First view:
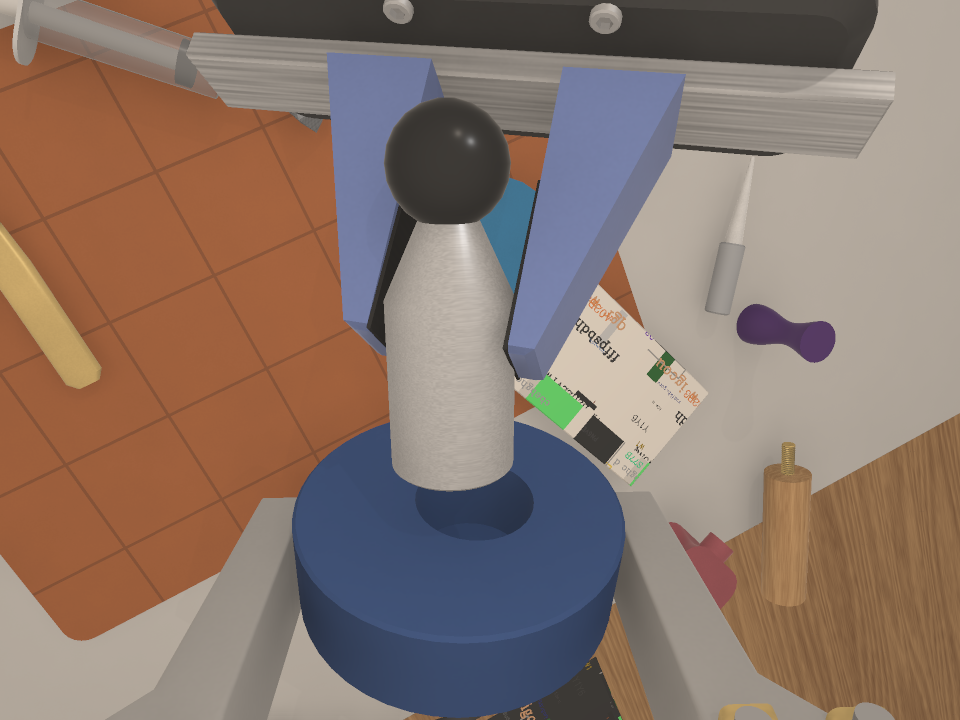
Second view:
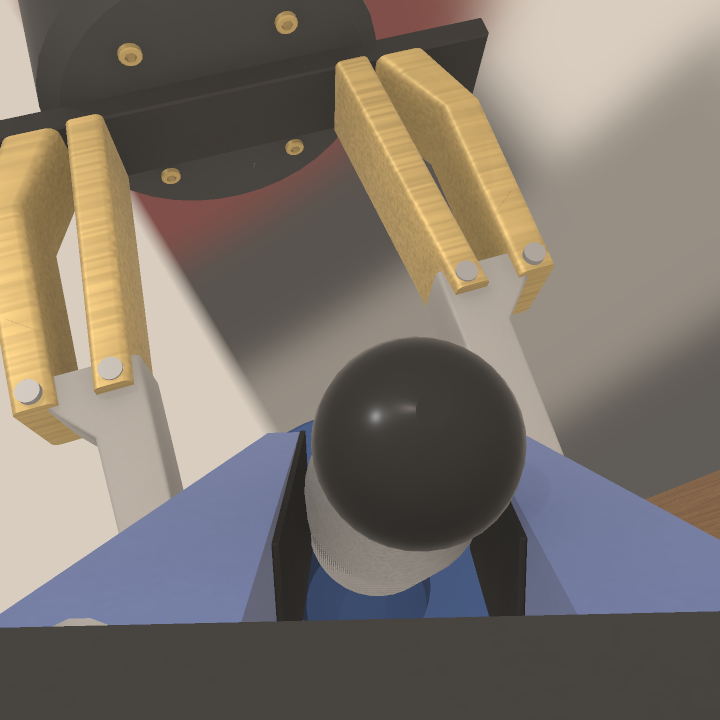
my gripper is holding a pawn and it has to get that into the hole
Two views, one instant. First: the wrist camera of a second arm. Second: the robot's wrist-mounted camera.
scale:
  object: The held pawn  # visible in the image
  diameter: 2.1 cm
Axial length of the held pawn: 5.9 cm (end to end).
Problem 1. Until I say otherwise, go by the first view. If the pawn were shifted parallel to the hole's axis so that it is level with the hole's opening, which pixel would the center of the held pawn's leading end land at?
(450, 515)
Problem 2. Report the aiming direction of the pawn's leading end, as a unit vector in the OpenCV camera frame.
[0.00, 0.94, 0.34]
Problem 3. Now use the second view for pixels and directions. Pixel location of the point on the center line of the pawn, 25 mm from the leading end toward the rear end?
(391, 494)
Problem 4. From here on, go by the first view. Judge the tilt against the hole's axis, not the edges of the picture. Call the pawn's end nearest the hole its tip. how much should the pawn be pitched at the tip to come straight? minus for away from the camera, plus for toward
-9°
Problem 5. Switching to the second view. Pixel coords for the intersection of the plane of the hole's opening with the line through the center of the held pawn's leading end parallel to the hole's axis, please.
(378, 546)
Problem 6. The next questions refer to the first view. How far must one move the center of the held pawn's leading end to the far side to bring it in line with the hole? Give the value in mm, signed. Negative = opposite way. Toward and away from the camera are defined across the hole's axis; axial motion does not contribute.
+5.2
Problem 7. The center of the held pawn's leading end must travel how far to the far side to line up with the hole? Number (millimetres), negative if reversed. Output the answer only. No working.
+5.2
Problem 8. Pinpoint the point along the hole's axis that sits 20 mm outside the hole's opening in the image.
(479, 409)
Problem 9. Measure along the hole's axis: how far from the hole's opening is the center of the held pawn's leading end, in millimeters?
12.4 mm
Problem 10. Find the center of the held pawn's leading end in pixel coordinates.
(452, 461)
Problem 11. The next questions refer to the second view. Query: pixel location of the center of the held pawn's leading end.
(376, 525)
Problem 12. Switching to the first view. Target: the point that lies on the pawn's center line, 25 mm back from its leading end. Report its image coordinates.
(450, 323)
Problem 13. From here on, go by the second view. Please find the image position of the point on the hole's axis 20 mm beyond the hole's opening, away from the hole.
(356, 552)
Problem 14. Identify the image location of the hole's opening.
(362, 583)
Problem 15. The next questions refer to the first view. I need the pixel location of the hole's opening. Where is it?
(474, 498)
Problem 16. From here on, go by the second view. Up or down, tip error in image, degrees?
Up 8°
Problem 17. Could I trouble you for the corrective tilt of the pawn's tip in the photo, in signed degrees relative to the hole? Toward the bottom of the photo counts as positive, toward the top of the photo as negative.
+8°
